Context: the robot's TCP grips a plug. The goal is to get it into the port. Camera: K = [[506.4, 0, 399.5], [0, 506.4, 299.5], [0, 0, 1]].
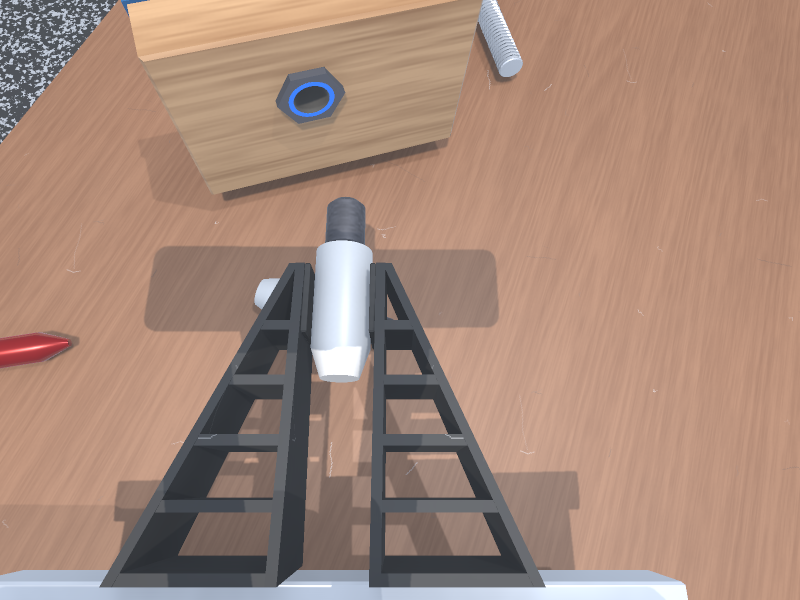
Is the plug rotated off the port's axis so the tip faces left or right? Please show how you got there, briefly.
Tip at (346, 203)
30 mm back along its center line: (342, 314)
If it were straight, that would be at (382, 308)
The difference has a component of 39.5 px left
At about 4.19 px/mm, that's 39.5 / 4.19 = 9.4 mm
Its rear end leans asin(9.4 / 30) = 18° that way, so its tip points right
=> right

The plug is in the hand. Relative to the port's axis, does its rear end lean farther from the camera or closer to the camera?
closer
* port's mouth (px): (311, 99)
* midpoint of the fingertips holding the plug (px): (344, 276)
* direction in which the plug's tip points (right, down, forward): [0.00, -0.94, 0.34]
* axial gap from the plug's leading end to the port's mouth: 34.7 mm
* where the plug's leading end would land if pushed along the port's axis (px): (311, 99)
